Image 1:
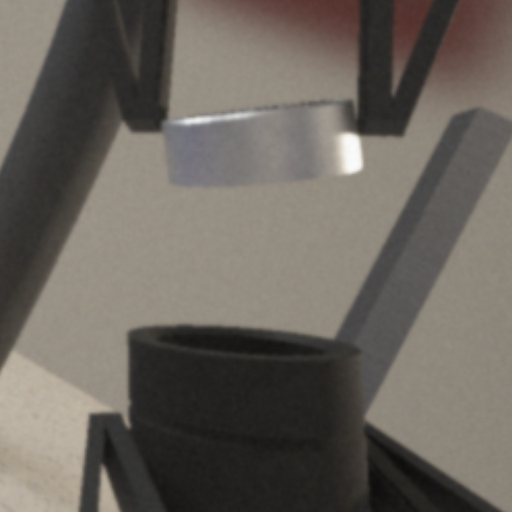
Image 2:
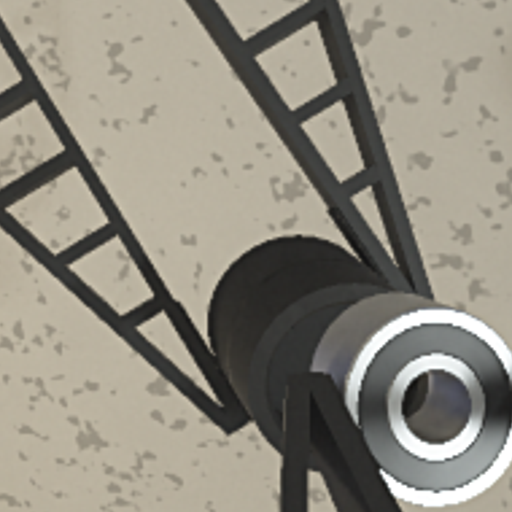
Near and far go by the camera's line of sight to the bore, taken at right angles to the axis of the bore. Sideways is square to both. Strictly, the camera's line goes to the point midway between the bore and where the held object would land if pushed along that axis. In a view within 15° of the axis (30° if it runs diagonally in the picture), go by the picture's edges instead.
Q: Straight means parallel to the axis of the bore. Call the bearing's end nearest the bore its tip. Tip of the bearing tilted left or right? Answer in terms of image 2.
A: Left
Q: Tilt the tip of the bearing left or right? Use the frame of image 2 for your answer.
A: Right
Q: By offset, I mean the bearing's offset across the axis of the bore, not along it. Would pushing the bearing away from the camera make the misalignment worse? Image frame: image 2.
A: No
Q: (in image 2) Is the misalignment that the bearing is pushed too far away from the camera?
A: No
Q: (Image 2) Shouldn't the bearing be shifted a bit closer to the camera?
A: No
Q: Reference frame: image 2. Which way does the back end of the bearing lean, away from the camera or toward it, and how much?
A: Toward the camera, 5 degrees.
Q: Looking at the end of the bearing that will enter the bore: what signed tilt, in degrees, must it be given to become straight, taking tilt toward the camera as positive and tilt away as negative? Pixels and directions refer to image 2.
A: 5°
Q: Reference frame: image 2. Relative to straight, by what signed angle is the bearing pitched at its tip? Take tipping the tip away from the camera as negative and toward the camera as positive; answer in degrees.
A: -5°
